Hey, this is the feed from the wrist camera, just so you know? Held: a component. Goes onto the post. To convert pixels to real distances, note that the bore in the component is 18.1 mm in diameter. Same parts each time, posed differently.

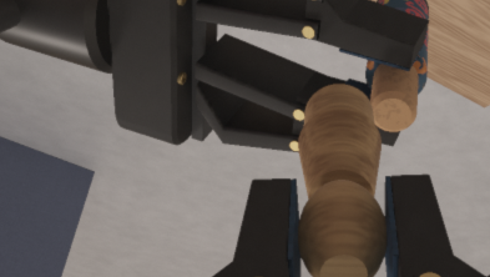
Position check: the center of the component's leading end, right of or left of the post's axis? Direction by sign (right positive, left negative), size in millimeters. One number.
-17.6
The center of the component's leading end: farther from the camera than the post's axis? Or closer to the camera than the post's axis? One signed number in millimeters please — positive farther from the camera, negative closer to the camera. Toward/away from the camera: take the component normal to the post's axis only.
-12.2
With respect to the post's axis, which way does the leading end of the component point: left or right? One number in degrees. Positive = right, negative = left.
-5
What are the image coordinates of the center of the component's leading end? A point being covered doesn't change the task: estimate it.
(339, 116)
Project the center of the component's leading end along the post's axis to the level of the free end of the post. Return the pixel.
(346, 77)

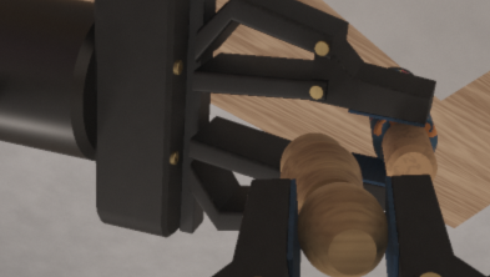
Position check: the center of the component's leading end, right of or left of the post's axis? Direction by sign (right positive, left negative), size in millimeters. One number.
-31.5
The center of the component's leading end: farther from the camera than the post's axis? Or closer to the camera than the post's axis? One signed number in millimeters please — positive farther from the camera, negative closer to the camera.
-6.4
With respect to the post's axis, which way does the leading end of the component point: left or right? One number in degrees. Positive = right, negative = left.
-8
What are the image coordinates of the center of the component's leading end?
(314, 165)
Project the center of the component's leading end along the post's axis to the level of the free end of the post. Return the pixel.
(314, 162)

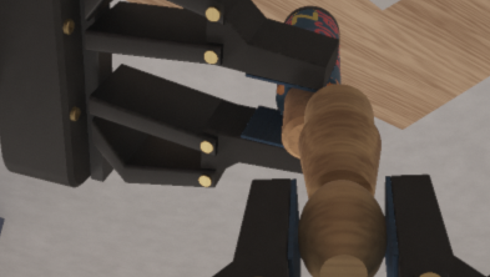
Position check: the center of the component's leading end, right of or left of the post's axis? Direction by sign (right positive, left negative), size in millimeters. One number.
10.1
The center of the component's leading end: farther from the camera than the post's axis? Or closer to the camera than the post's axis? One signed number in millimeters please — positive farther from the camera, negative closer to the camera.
-10.3
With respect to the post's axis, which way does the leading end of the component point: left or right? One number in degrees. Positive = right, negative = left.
0
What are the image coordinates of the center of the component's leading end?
(339, 116)
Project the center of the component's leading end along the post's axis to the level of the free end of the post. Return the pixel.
(338, 113)

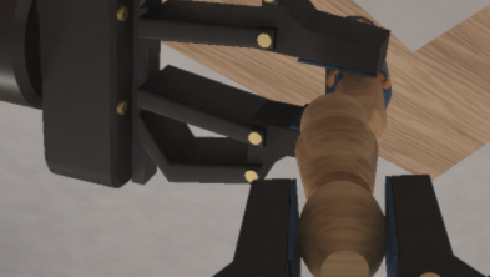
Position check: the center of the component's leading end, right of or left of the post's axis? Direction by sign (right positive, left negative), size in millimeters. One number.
-8.4
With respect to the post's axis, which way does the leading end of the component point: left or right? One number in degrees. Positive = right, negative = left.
-1
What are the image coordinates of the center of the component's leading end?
(334, 125)
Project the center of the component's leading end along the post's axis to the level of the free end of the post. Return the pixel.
(334, 122)
